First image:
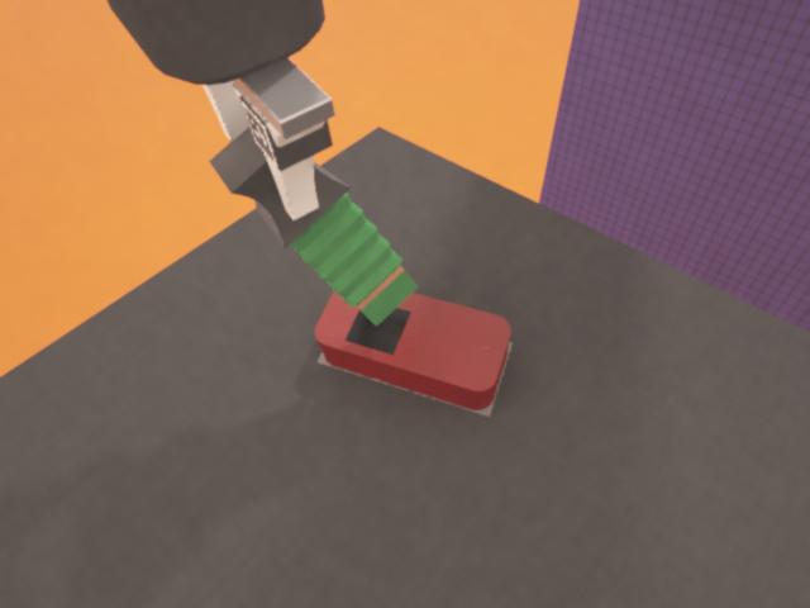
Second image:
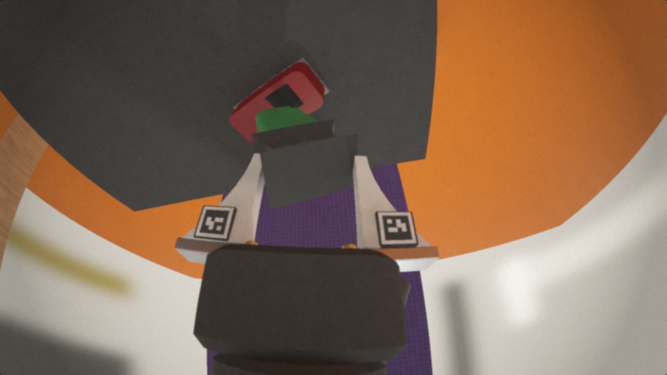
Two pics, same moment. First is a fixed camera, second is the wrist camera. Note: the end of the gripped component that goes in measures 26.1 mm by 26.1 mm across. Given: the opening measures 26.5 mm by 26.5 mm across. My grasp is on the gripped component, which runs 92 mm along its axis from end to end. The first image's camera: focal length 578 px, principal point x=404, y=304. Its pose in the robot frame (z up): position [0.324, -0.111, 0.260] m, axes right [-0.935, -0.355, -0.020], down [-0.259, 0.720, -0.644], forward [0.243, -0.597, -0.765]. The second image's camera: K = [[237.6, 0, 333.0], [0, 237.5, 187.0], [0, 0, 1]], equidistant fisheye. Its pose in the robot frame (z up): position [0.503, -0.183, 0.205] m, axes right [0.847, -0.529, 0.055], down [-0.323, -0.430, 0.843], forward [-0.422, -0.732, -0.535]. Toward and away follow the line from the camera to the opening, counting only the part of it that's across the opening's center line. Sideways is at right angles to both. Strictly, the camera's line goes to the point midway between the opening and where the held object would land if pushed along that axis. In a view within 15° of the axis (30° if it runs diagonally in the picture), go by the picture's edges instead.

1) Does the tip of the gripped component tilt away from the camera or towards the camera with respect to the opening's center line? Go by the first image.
Towards
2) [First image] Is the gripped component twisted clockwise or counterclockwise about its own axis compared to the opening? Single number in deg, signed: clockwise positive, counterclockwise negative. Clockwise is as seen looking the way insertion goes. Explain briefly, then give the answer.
Across its tip, its midline runs from x=367, y=313 to x=406, y=277
Matched to the opening, that would run from x=376, y=317 to x=396, y=275
So it's rolled about 35° clockwise
Answer: 35
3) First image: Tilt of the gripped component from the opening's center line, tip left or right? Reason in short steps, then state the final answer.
Tip at x=386, y=295
50 mm back along its center line: x=320, y=222
If it were straight, that would be at x=374, y=227
The difference has a component of 52.7 px left
At about 2.45 px/mm, that's 52.7 / 2.45 = 21.5 mm
Its tail end leans asin(21.5 / 50) = 25° that way, so its tip points right
Answer: Right
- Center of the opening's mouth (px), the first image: x=378, y=326
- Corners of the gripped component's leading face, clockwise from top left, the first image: x=358, y=302, x=395, y=268, x=417, y=288, x=377, y=325
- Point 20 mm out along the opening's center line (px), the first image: x=373, y=305
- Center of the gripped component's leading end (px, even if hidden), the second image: x=274, y=122
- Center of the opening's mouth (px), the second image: x=284, y=100
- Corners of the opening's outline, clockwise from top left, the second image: x=264, y=97, x=286, y=82, x=304, y=104, x=282, y=117
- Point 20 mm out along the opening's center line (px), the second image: x=279, y=112
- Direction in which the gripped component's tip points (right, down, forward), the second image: [-0.43, -0.50, 0.75]
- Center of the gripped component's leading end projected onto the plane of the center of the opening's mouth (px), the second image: x=281, y=106
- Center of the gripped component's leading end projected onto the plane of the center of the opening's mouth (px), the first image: x=392, y=324
